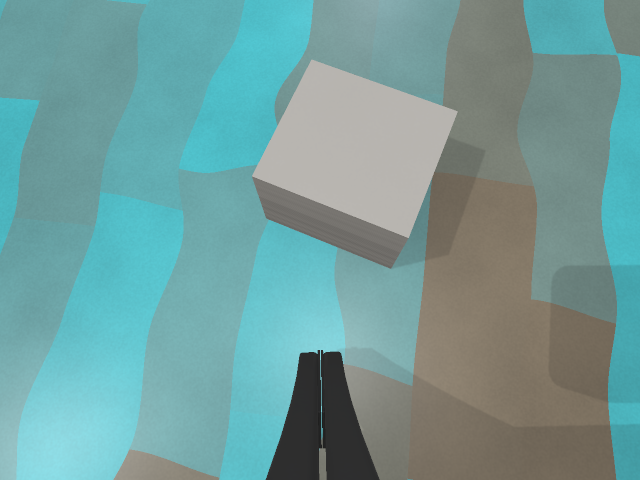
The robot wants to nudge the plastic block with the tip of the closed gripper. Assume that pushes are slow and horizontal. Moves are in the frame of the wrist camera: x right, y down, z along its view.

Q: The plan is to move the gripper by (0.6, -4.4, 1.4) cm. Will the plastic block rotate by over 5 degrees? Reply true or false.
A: false

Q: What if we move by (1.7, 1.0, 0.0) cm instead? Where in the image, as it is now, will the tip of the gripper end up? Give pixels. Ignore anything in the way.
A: (387, 403)

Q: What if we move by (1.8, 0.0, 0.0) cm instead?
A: (388, 365)

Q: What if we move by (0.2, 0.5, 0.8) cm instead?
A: (329, 375)
